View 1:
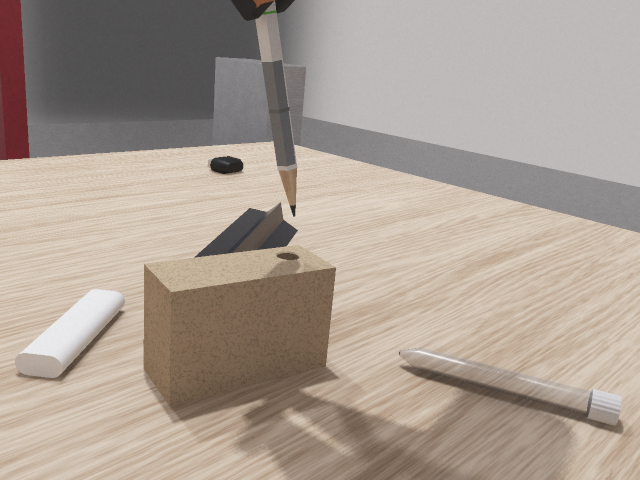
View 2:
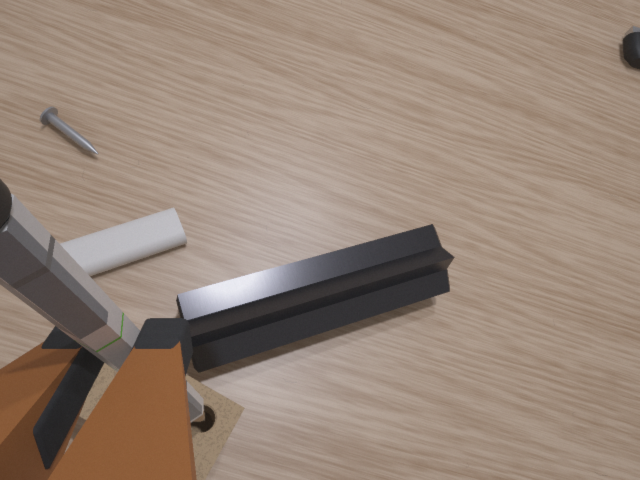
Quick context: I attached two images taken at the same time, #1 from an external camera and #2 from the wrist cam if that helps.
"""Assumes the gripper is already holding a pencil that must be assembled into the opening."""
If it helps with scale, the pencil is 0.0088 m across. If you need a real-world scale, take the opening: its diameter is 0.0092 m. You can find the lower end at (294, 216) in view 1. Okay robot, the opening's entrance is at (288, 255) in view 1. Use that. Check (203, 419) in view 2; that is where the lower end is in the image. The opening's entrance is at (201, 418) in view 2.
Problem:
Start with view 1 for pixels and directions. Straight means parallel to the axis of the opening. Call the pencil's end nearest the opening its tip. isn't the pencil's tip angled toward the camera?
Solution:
no

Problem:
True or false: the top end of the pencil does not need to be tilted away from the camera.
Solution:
False

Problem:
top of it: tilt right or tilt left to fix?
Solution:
right

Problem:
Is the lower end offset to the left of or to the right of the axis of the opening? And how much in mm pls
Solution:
1.2 mm right

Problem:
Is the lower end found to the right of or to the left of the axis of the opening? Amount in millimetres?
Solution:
1.2 mm right
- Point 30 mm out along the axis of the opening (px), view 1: (293, 183)
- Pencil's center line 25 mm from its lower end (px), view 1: (285, 156)
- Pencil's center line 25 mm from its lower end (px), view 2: (186, 404)
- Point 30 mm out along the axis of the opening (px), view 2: (203, 413)
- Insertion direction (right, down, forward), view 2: [-0.21, 0.35, 0.91]
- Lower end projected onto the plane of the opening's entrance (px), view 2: (202, 422)
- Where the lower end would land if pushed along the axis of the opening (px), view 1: (291, 255)

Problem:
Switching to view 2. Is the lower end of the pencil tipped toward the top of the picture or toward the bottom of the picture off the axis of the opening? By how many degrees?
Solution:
6.4° down

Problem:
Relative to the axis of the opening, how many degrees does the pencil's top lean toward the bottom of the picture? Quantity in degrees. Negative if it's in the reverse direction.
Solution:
-6.4
